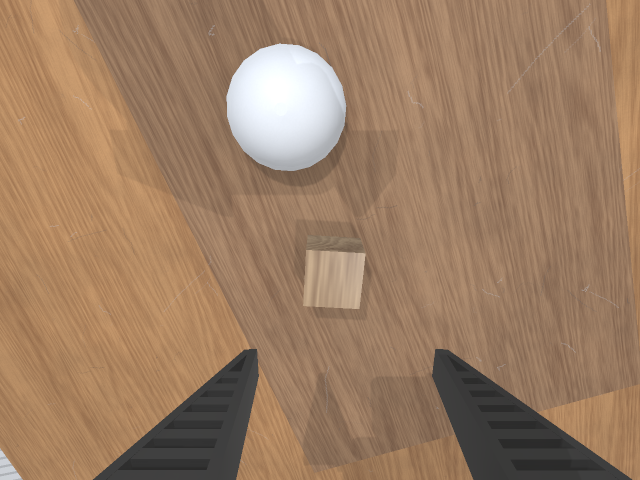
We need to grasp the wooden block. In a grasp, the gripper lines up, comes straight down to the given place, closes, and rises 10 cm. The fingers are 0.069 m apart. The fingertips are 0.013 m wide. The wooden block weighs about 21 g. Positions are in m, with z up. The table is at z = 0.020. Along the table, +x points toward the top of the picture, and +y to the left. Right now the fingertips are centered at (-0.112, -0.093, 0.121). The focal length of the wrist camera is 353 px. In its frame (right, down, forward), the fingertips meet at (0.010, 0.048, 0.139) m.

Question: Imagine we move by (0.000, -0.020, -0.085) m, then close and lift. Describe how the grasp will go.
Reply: A finger hits the wooden block on the way in.

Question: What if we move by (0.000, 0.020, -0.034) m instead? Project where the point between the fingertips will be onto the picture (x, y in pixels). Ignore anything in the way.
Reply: (300, 316)

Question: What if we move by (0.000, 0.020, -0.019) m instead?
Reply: (298, 335)

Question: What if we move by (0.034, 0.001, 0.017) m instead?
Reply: (349, 306)

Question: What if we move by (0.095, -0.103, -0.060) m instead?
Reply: (560, 110)

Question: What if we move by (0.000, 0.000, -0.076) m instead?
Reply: (337, 280)

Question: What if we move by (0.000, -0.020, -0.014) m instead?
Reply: (390, 342)

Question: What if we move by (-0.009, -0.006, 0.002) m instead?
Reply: (361, 384)
